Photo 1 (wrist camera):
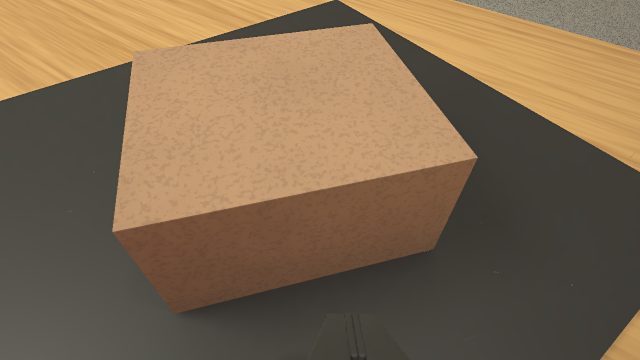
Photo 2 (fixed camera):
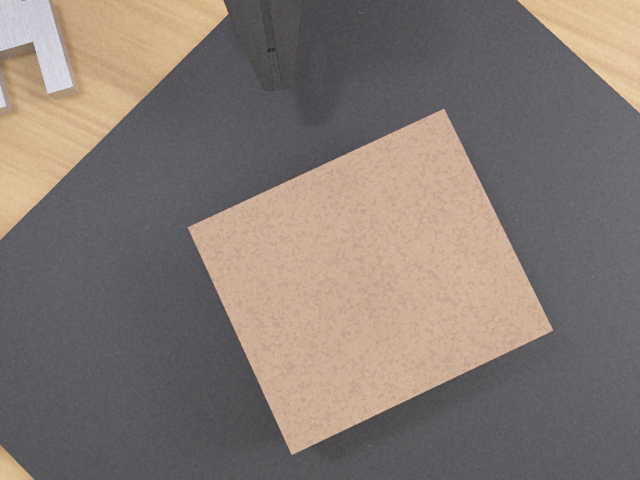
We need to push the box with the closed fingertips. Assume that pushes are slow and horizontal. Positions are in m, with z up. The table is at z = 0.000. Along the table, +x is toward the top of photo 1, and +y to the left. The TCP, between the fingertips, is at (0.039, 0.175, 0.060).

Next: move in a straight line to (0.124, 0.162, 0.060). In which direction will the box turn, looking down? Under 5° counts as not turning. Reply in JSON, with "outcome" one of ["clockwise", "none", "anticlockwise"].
{"outcome": "anticlockwise"}
